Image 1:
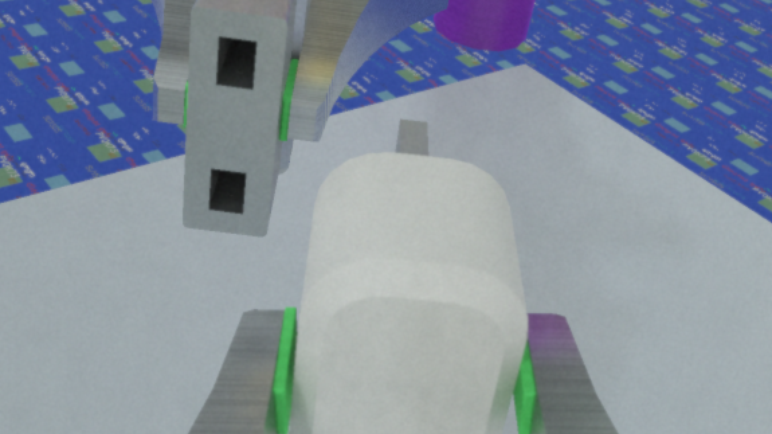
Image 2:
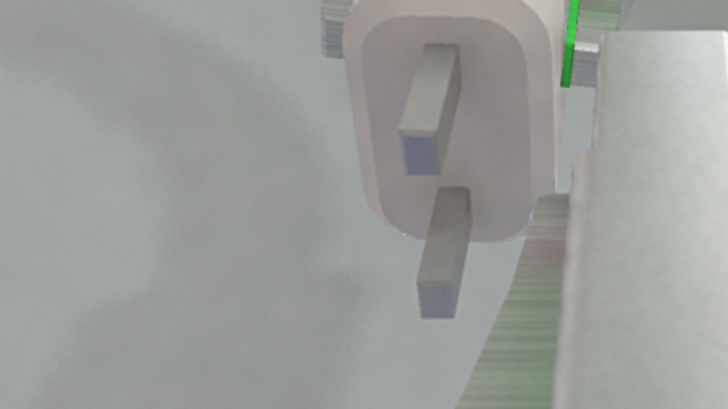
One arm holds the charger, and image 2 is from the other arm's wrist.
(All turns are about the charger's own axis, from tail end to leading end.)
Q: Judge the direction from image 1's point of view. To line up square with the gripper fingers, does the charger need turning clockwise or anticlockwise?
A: Anticlockwise

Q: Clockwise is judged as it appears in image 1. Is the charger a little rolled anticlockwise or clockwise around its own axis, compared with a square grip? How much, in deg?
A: Clockwise, 6°

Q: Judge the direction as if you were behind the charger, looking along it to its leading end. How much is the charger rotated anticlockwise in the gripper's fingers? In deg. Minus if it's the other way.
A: -6
